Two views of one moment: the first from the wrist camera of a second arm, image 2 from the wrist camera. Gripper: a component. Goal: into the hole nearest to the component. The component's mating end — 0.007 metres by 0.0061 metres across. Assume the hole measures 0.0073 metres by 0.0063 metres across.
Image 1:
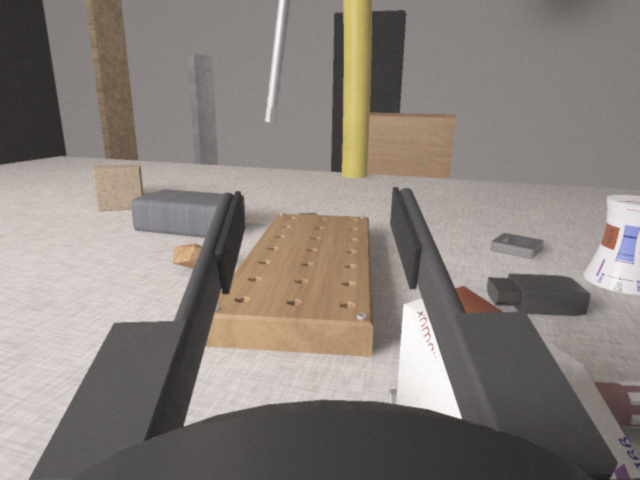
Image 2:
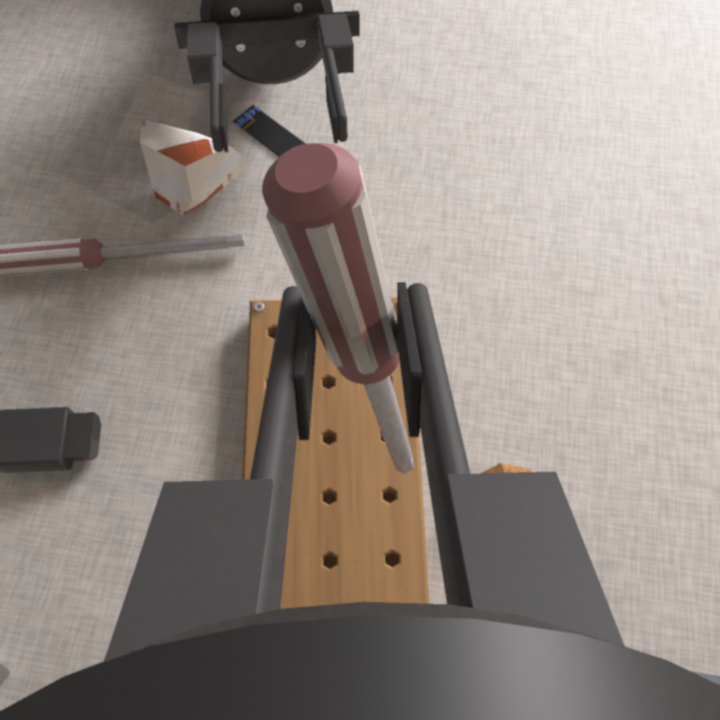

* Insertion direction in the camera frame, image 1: [-0.01, 0.95, 0.30]
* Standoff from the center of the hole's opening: 87.2 mm
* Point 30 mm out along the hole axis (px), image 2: (391, 480)
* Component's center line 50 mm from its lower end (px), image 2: (385, 407)
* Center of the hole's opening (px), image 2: (389, 495)
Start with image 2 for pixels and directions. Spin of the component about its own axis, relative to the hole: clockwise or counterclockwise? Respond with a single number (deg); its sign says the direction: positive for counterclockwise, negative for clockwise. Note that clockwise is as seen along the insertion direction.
0
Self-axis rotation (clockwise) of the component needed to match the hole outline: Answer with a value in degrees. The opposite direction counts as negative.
0
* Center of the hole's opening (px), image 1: (273, 248)
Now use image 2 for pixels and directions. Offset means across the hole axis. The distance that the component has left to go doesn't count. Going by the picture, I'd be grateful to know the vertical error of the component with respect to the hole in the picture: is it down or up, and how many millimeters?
Down, 8.0 mm
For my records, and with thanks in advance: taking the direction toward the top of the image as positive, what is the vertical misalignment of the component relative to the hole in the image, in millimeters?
-8.0 mm
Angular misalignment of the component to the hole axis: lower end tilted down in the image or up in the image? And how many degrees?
Down, 4°
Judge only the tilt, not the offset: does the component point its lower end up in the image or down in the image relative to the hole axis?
Down
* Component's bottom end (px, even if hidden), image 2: (404, 464)
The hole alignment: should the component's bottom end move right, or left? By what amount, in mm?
Left, 2.1 mm
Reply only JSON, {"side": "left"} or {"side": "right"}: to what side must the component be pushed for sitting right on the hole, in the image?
{"side": "left"}
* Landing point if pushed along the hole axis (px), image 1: (272, 244)
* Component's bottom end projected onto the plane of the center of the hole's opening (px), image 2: (394, 512)
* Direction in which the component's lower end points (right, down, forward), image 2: [0.16, 0.45, 0.88]
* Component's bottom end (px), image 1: (270, 122)
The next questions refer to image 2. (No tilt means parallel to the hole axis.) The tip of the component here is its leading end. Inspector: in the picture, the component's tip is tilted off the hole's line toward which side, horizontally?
Right
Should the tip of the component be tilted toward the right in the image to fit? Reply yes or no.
no
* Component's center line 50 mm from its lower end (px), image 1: (279, 42)
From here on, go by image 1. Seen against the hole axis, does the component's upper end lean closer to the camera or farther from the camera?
Closer
